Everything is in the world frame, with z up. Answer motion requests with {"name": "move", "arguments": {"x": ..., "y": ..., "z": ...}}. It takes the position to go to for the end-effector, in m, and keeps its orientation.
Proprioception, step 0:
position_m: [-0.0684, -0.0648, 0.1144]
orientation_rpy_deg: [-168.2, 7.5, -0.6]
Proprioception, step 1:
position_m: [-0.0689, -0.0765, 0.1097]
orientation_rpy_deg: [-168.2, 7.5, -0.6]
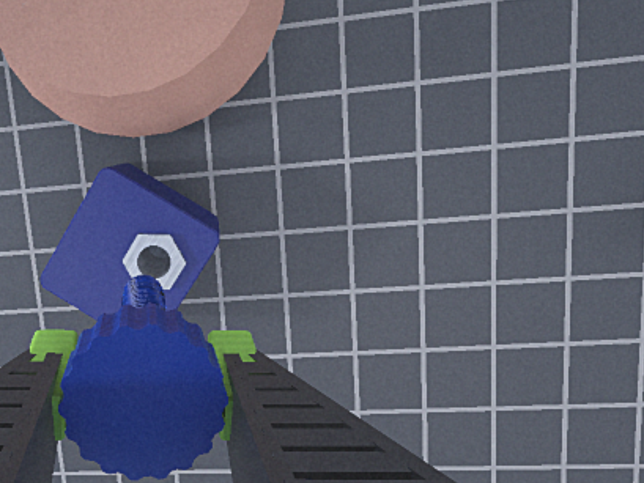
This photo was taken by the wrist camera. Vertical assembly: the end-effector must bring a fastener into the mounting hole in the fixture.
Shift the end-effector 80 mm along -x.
{"name": "move", "arguments": {"x": -0.1489, "y": -0.0765, "z": 0.1097}}
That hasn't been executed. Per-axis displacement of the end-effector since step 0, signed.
[-0.0005, -0.0117, -0.0047]
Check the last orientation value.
[-168.2, 7.5, -0.6]
